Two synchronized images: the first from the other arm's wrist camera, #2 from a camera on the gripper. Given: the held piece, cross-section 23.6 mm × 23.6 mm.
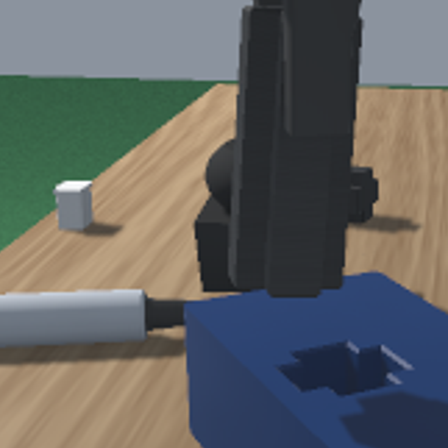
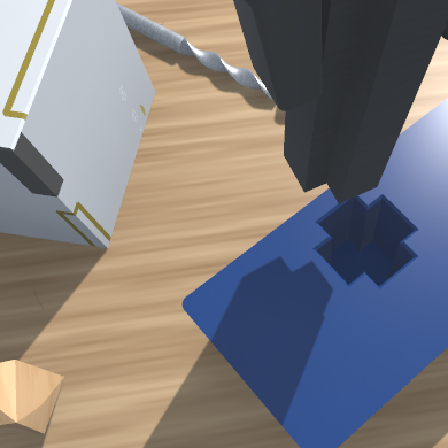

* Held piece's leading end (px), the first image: (284, 283)
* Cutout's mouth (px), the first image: (344, 367)
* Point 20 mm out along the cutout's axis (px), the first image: (343, 286)
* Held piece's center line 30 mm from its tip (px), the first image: (293, 149)
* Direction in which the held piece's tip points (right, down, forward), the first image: [-0.09, 0.97, 0.20]
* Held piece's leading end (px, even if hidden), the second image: (335, 158)
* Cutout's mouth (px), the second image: (366, 239)
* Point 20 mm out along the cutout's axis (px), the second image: (373, 203)
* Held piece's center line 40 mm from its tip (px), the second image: (365, 25)
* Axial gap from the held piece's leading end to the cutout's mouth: 23.2 mm
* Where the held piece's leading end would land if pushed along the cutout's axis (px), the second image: (332, 206)
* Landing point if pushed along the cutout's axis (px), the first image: (286, 379)
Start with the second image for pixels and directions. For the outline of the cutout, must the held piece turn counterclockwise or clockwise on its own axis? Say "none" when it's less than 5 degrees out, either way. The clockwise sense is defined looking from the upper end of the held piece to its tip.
Counterclockwise
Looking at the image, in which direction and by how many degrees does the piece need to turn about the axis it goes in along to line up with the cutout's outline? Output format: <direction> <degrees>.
counterclockwise 13
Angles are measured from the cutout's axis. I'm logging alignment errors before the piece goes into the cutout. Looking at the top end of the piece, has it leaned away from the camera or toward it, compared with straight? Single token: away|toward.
toward
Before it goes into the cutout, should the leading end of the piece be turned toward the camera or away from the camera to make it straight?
toward
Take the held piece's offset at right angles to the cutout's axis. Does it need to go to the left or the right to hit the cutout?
right
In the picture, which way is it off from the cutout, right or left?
left
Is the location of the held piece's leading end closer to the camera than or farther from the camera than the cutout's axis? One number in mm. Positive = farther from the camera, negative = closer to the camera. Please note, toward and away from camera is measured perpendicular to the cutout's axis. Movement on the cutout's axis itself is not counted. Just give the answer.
9.5
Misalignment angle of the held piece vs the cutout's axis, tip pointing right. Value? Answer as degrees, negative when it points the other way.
-6
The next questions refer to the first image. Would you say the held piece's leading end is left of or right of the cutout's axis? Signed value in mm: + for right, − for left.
-13.2
